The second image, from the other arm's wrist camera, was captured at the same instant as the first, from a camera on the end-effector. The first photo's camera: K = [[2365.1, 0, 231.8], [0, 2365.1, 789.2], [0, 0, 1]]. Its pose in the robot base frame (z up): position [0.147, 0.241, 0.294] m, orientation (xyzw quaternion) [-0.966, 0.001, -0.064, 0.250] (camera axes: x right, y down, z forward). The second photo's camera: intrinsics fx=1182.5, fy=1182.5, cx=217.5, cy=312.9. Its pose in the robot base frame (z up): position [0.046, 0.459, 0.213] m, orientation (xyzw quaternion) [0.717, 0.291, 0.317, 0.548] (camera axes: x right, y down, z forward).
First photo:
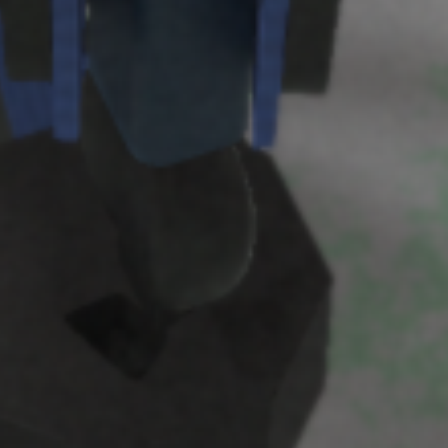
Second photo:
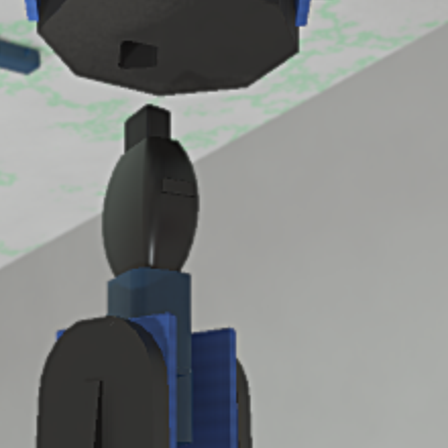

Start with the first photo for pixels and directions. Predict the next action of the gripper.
Tilt the held fitting's back end 2.6° to the left, pivoting on its tip. Turn it 20.8° anticlockwise, as seen from its back end. Shift the held fitting 3.3 mm to the left and 1.0 mm further from the camera. Then push it straight in.
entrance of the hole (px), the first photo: (121, 332)
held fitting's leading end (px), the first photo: (161, 288)
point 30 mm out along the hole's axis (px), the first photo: (103, 79)
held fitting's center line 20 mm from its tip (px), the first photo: (167, 119)
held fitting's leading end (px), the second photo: (149, 114)
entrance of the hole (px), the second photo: (139, 55)
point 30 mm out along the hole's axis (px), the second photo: (131, 271)
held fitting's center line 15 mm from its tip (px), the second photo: (149, 221)
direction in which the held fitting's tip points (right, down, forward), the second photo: [-0.01, -0.98, 0.19]
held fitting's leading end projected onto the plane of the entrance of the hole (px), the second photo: (151, 66)
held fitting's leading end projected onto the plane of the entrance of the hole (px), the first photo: (163, 341)
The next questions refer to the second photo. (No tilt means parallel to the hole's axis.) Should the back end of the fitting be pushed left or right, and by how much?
Left, 1.5°
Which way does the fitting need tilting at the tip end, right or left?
Right
